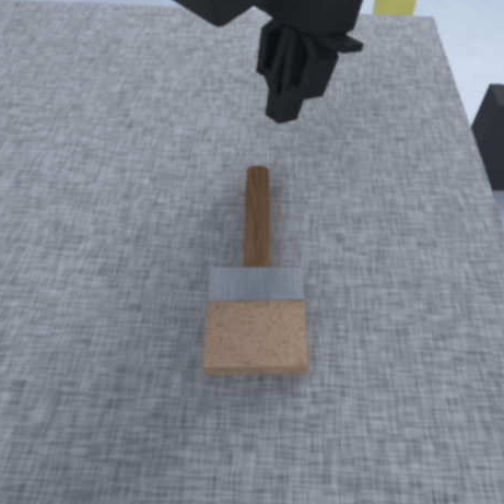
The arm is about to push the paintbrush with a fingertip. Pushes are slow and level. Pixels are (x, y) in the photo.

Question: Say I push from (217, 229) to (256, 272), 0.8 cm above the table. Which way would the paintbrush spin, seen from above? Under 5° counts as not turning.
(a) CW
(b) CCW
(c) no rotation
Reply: a
